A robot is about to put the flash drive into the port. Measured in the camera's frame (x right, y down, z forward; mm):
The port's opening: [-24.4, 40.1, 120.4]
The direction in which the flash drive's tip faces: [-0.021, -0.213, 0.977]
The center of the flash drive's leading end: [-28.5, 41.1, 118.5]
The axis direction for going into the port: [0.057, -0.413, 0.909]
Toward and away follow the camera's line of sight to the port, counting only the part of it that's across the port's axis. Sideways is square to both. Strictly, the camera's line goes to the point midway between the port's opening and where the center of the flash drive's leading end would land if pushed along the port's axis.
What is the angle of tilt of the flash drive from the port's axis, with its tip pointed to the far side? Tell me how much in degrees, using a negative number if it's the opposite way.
13

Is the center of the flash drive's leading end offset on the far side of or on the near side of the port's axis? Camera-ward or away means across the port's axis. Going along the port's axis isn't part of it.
far side

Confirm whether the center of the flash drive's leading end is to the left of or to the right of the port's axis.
left
